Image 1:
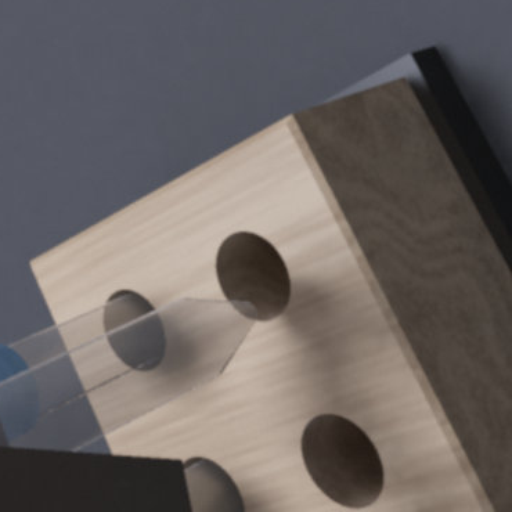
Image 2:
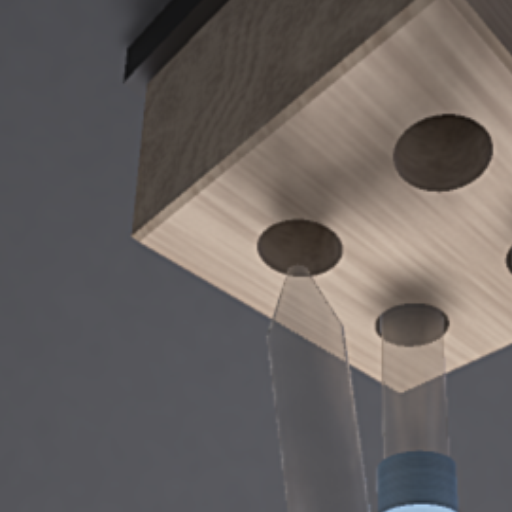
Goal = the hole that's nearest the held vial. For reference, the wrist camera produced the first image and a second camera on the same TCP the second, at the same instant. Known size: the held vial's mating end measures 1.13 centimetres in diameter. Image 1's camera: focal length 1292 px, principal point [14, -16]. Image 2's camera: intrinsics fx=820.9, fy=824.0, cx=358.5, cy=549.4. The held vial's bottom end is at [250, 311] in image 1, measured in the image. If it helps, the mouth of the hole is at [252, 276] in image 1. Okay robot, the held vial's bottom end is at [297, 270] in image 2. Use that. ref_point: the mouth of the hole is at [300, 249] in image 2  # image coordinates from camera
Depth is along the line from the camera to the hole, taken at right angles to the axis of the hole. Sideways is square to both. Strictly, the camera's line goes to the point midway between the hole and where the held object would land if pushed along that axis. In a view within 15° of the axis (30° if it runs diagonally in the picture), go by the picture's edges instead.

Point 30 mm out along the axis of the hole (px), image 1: [117, 338]
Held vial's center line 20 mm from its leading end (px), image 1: [143, 364]
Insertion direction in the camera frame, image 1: [0.72, -0.12, 0.68]
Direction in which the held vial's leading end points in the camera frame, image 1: [0.81, -0.21, 0.55]
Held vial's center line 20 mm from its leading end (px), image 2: [313, 396]
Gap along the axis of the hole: 8.7 mm
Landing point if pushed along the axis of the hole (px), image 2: [298, 222]
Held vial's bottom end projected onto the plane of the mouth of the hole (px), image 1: [286, 293]
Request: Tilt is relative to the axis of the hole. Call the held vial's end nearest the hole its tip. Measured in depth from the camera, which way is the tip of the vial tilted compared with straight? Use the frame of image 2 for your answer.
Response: Toward the camera
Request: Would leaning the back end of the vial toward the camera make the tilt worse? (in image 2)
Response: No
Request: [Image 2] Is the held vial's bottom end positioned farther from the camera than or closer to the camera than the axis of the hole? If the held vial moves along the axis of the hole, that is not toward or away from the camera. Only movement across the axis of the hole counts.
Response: Closer
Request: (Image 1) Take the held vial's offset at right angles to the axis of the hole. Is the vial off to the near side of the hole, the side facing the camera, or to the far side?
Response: near
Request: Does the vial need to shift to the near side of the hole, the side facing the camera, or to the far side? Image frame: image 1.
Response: far
